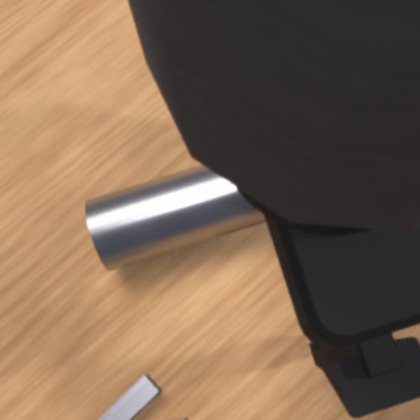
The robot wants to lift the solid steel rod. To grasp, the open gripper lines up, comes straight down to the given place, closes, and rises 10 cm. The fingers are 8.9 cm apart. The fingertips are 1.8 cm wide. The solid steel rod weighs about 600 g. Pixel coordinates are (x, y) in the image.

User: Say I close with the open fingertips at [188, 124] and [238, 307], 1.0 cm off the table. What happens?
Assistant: It's held firmly, and lifts cleanly.
